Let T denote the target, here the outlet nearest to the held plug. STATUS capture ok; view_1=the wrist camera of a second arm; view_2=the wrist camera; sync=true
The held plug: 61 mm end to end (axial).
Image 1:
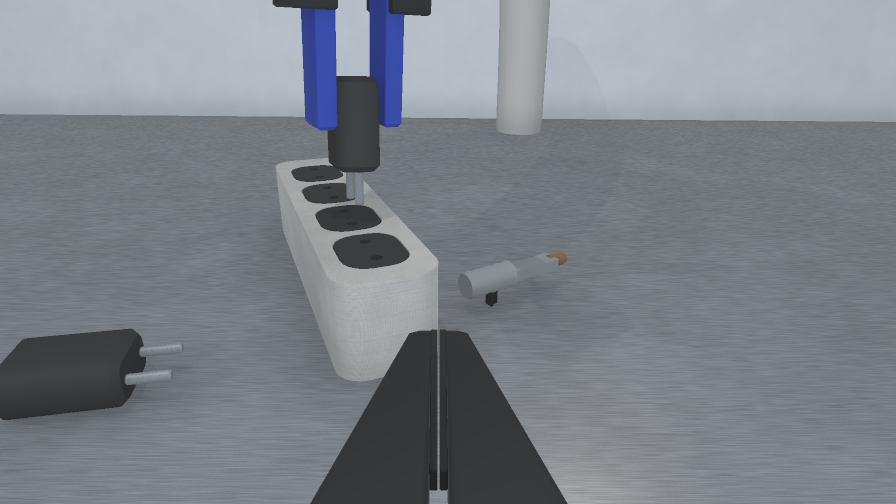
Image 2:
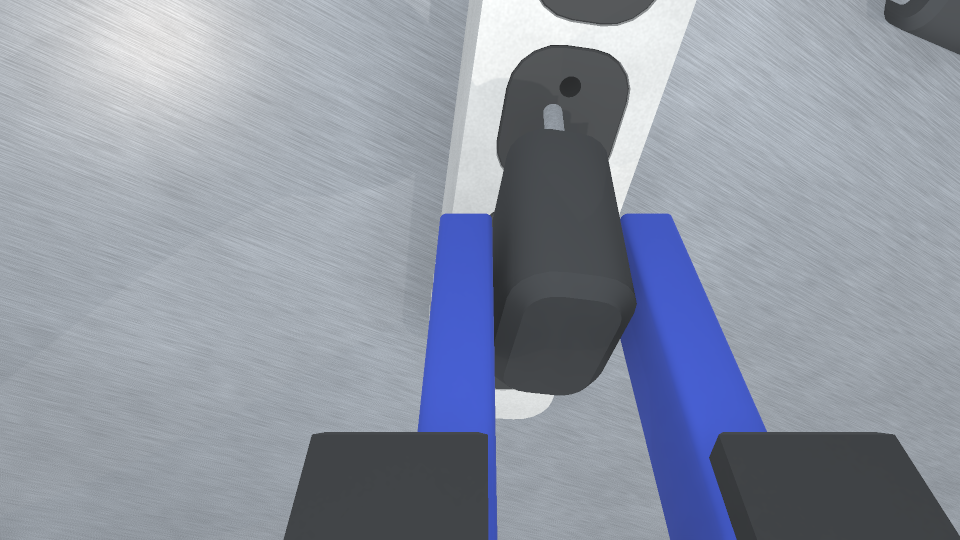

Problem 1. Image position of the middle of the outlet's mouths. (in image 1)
[348, 217]

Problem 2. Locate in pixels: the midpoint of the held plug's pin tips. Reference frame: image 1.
[355, 201]

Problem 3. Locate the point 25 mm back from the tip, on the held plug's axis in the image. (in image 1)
[353, 152]

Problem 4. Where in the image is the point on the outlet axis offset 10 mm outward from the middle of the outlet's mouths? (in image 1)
[346, 198]

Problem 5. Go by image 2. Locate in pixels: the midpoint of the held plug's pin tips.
[543, 144]

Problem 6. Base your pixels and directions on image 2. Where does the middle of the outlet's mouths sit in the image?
[561, 123]

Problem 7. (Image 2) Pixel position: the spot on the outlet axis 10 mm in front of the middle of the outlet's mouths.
[567, 141]

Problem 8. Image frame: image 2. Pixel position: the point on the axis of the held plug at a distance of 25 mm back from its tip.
[548, 211]

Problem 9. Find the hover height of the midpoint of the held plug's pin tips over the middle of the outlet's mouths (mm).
7.0

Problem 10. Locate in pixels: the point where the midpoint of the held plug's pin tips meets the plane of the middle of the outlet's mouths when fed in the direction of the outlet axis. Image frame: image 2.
[539, 131]

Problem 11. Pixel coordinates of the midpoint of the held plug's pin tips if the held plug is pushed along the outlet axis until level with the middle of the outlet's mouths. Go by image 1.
[355, 214]

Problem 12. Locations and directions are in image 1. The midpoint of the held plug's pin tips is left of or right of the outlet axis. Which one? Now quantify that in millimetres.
4.1 mm right

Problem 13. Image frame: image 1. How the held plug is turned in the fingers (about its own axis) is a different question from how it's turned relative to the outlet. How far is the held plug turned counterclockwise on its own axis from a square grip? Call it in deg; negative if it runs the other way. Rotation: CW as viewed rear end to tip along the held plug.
-9

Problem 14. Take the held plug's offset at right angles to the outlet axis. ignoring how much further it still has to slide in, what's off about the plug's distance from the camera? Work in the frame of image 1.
it's too far

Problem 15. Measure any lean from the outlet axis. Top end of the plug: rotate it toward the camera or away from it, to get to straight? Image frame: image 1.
Toward

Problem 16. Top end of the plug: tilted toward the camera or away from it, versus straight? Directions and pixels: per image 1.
Away

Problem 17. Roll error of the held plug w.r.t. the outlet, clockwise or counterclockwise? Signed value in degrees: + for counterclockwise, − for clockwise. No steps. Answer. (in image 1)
0
